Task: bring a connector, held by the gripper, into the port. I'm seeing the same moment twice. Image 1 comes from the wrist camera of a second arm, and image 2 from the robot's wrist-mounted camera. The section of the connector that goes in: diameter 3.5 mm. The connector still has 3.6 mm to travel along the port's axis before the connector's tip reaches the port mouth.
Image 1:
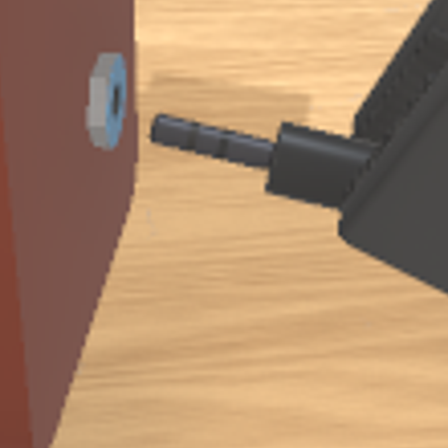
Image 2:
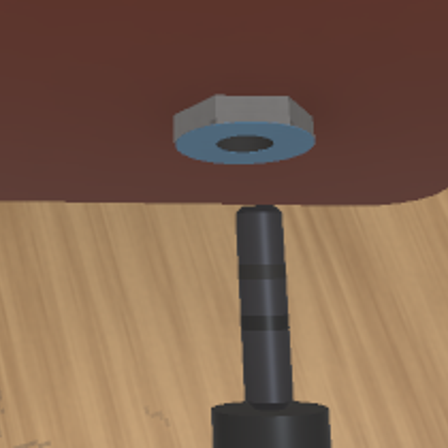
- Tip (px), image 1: (151, 126)
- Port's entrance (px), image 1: (116, 101)
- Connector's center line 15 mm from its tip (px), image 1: (282, 158)
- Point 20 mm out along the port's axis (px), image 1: (298, 117)
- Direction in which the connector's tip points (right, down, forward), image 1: [-0.97, -0.24, -0.05]
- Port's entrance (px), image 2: (244, 143)
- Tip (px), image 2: (258, 205)
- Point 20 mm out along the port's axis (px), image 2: (260, 444)
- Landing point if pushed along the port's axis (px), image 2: (255, 159)
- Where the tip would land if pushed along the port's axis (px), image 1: (119, 124)
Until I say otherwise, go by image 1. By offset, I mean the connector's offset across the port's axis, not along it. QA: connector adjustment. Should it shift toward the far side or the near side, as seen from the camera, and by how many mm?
Near side, 3.2 mm
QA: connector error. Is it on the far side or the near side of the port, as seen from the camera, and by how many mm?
Far side, 3.2 mm
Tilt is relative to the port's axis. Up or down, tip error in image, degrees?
Up 9°
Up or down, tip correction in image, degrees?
Down 9°
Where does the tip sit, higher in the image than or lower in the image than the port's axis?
Lower
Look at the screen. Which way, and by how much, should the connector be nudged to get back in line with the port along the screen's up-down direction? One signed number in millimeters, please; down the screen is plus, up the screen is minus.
-2.4 mm
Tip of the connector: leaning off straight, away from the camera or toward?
Toward
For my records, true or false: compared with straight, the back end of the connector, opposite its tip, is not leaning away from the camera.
False
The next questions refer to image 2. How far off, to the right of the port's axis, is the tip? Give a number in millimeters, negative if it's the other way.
0.7
